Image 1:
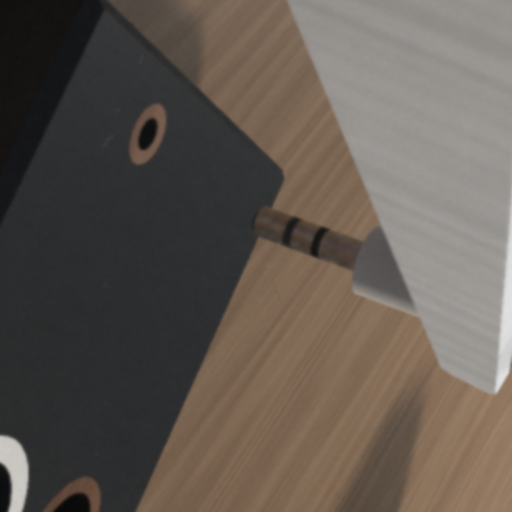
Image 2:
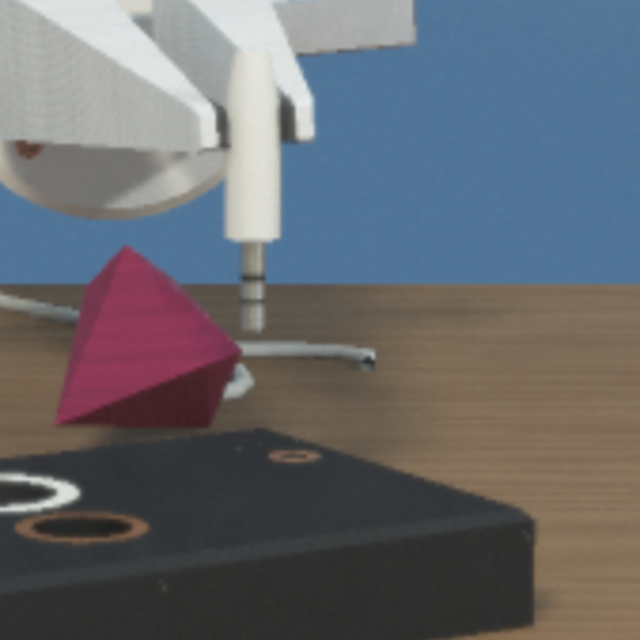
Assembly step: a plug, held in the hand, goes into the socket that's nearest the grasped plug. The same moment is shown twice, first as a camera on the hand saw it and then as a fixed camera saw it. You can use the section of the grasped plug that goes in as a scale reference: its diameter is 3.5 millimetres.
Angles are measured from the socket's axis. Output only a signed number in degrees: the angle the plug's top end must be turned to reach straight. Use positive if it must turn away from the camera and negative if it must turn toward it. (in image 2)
-2

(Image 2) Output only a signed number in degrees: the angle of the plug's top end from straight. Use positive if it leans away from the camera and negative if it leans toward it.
2

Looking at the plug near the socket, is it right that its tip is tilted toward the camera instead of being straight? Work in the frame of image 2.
Yes

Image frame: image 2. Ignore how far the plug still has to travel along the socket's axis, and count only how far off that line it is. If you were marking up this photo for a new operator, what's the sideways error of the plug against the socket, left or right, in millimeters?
Left, 6 mm

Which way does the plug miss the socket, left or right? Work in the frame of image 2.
left

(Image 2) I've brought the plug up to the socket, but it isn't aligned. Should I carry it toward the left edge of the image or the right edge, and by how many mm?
The right edge, 6 mm
